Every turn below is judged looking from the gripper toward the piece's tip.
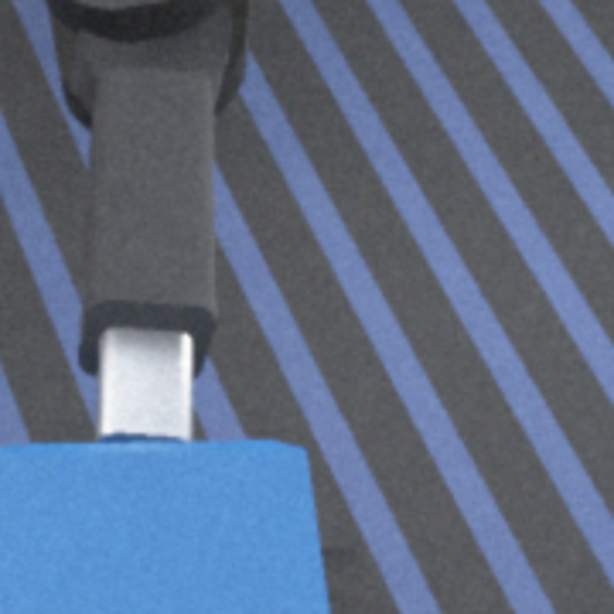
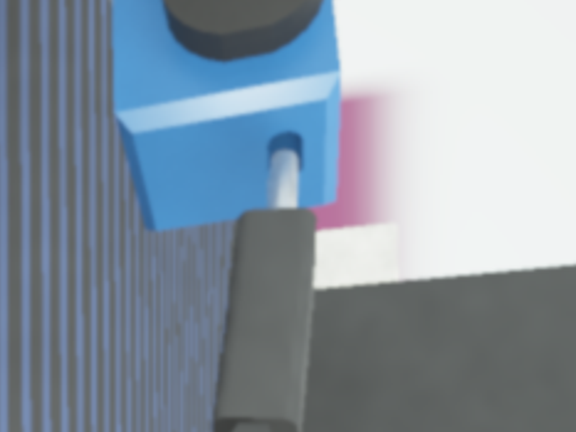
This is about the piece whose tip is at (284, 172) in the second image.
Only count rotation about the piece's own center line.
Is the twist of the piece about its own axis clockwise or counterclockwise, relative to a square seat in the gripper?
counterclockwise

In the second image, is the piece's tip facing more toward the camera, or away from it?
away
